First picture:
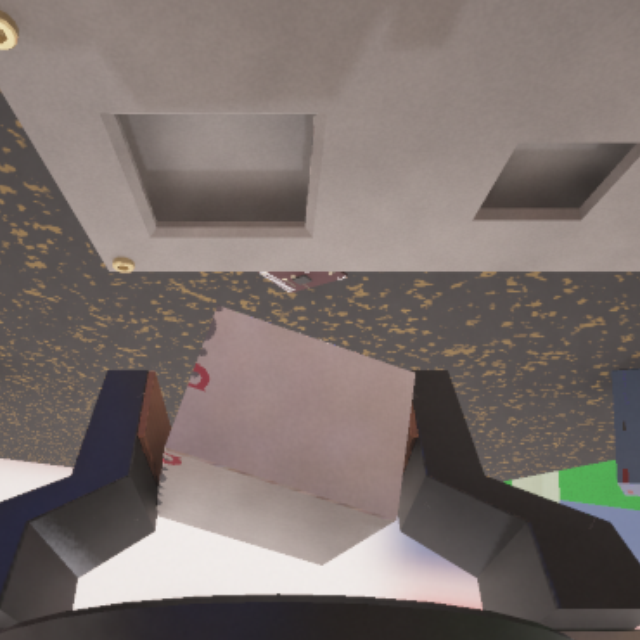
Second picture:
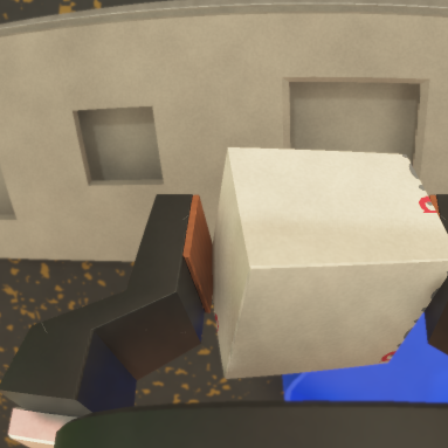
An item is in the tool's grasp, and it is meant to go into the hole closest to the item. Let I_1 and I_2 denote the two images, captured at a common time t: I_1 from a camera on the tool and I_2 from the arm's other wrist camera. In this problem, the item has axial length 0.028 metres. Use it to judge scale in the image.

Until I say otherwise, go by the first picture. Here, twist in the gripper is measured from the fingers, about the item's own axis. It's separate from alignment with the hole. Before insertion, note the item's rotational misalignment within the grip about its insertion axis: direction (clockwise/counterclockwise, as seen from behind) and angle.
Clockwise, 13.8°

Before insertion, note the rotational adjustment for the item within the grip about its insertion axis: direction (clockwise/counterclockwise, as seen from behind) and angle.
Counterclockwise, 13.8°

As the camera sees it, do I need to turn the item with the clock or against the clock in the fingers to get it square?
against

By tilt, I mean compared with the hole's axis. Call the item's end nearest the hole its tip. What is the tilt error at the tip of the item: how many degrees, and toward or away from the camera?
14.7° away from the camera

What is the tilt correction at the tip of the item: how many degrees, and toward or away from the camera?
14.7° toward the camera

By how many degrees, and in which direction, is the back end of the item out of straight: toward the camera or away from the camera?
14.7°, toward the camera

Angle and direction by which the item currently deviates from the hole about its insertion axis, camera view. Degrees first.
12.1° clockwise

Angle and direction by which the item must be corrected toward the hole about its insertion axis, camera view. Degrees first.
12.1° counterclockwise

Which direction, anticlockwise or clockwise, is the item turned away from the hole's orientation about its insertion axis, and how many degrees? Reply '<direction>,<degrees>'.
clockwise,12.1

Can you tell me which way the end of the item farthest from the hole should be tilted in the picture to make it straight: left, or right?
Right

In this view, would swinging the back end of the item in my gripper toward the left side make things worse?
Yes

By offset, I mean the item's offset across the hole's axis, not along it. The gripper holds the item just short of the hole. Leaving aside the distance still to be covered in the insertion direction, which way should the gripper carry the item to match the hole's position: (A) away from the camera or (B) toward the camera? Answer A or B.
B

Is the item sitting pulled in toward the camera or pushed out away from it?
Pushed out away from the camera, 3.3 mm.

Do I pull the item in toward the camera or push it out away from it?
Pull it in toward the camera, 3.3 mm.

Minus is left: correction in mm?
-14.8 mm

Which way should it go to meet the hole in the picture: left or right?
Left
